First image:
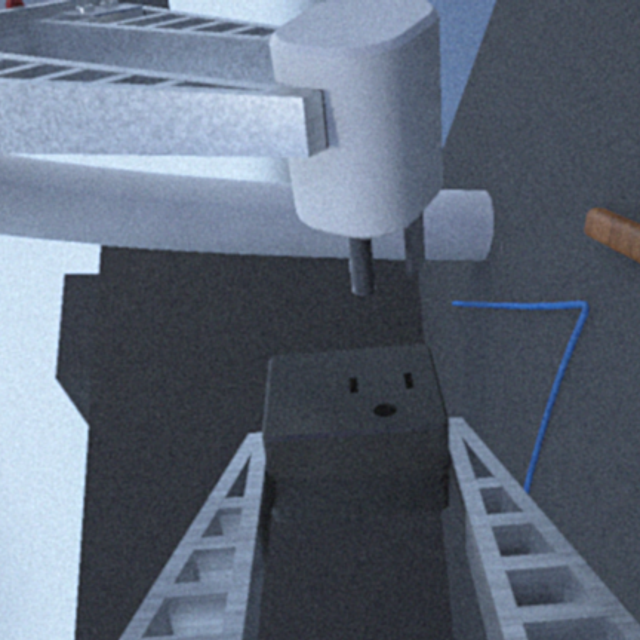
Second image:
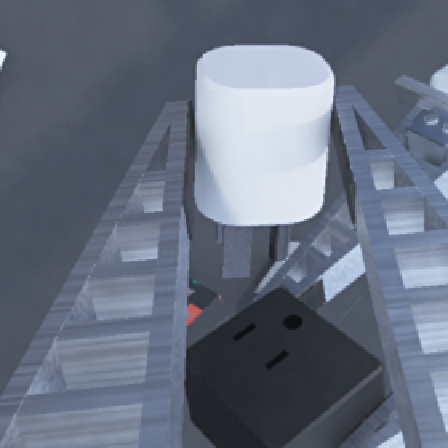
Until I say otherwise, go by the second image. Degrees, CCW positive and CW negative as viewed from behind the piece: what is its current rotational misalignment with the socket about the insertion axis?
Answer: -32°

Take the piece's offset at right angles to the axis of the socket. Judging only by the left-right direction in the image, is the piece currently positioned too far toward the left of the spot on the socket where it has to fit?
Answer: Yes

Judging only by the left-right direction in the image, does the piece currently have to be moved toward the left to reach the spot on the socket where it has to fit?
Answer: No

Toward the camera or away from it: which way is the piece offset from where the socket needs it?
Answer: Toward

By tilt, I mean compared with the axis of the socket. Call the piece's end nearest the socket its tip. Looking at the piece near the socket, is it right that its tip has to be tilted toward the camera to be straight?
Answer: No

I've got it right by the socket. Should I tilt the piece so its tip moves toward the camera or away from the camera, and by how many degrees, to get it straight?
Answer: Tip away from the camera, 3°

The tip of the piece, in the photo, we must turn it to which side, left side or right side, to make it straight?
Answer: right

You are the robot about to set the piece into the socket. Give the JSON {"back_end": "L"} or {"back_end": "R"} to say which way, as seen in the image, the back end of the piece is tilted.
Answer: {"back_end": "R"}
